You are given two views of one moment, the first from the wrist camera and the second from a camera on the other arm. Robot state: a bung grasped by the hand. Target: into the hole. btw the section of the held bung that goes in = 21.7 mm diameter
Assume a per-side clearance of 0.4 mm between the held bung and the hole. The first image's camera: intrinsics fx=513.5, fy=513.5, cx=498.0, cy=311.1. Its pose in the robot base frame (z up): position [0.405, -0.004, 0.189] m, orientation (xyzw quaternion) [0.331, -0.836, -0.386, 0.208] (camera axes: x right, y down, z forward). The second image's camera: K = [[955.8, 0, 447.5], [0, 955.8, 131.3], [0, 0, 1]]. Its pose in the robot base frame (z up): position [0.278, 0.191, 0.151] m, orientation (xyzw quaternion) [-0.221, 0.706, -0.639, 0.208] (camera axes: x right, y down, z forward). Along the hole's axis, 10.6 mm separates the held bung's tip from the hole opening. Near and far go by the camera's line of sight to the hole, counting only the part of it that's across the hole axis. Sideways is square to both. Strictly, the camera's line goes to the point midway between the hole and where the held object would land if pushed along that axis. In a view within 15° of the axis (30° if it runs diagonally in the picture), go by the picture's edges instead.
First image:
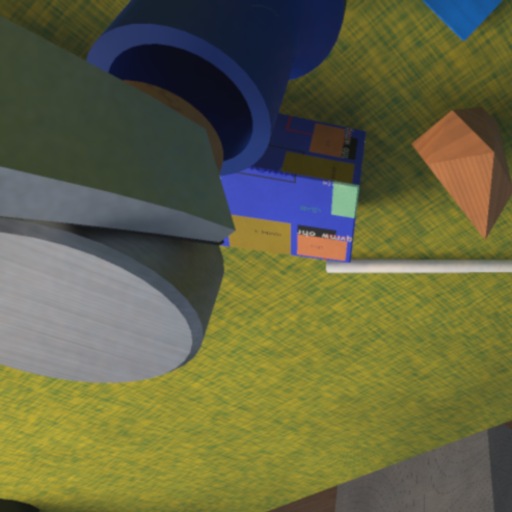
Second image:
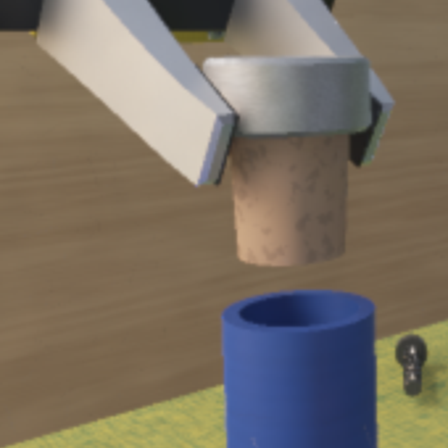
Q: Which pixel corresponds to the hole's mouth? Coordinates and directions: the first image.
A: (183, 109)

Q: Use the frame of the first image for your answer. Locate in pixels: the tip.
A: (155, 139)

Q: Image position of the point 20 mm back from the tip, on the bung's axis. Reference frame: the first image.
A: (109, 223)

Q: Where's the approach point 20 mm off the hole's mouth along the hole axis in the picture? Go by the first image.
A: (145, 180)

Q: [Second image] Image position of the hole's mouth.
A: (299, 309)

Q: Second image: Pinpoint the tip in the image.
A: (292, 253)

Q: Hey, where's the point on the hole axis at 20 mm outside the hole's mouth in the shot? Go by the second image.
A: (296, 204)

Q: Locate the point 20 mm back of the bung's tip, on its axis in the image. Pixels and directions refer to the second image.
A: (289, 147)

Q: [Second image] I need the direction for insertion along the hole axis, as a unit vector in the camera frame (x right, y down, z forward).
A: [0.01, 1.00, 0.10]

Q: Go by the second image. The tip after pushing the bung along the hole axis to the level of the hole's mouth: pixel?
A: (294, 308)

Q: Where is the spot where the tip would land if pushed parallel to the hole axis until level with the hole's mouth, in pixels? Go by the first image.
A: (175, 104)

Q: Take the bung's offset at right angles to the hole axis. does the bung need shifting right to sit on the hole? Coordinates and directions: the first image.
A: yes

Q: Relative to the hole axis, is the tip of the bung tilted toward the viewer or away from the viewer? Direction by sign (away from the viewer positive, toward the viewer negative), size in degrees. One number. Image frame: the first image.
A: 0

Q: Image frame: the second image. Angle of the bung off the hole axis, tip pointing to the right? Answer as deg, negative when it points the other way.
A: 0

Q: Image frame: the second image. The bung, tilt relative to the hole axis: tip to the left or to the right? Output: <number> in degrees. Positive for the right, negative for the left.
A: 0
